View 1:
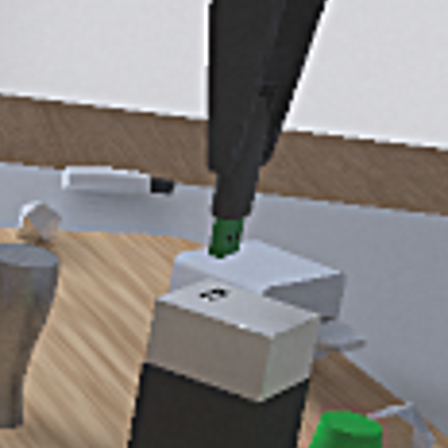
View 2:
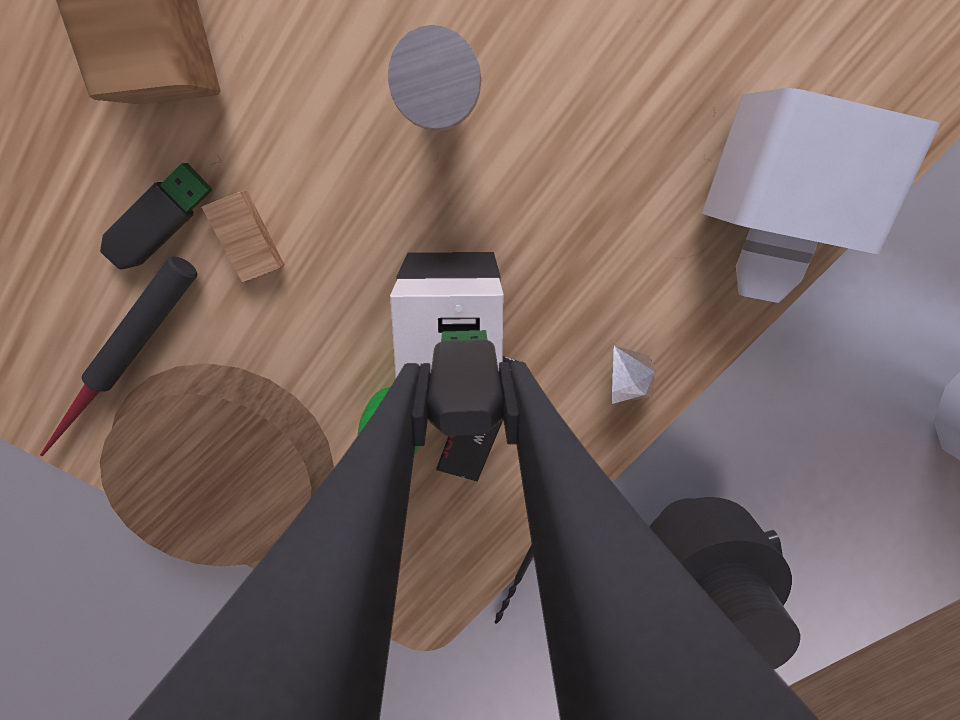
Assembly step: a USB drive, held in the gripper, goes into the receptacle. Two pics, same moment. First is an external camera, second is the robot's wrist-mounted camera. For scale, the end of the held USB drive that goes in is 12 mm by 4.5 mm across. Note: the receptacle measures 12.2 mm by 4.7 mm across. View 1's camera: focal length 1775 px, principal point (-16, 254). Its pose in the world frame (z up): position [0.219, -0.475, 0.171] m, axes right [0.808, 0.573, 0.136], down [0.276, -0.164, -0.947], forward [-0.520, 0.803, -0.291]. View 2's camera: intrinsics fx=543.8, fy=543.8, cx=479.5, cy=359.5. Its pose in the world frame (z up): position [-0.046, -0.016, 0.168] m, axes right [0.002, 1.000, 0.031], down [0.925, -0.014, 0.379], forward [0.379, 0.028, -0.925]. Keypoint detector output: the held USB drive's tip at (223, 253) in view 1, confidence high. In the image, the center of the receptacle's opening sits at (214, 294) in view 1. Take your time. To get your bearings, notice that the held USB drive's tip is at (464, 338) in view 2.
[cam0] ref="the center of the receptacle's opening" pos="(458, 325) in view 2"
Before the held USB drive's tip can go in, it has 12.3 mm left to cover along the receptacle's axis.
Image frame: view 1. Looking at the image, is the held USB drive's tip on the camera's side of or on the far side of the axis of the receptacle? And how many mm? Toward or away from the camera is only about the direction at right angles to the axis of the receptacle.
Far side, 1.6 mm
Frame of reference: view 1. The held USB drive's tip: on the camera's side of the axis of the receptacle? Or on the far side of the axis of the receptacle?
Far side
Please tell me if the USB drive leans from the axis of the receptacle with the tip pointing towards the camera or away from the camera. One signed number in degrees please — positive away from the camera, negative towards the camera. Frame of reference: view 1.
0
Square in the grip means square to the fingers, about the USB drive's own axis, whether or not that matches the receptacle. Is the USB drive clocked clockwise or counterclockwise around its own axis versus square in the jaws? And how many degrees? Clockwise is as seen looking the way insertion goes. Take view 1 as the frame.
Counterclockwise, 2°
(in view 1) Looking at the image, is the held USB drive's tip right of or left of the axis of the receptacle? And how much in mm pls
Right, 0.3 mm
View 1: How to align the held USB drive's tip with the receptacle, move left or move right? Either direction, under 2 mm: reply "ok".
ok
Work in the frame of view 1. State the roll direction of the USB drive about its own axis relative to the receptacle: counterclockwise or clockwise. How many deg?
Counterclockwise, 2°
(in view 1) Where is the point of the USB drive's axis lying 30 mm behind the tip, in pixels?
(241, 155)
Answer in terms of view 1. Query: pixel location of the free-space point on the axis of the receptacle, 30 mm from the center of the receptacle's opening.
(232, 197)
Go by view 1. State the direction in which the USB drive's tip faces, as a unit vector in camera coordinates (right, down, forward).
[-0.14, 0.95, 0.29]
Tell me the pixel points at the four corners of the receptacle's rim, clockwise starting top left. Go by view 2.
(437, 317), (479, 317), (479, 332), (438, 333)
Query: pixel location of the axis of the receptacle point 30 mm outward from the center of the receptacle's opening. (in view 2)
(458, 365)
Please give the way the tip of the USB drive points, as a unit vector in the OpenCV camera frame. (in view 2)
[-0.03, -0.38, 0.93]
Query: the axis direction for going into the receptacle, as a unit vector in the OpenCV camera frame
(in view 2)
[-0.03, -0.38, 0.93]
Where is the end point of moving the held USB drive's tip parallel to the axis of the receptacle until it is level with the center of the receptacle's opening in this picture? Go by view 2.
(464, 324)
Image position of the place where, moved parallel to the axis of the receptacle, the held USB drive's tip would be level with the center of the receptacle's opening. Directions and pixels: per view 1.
(216, 293)
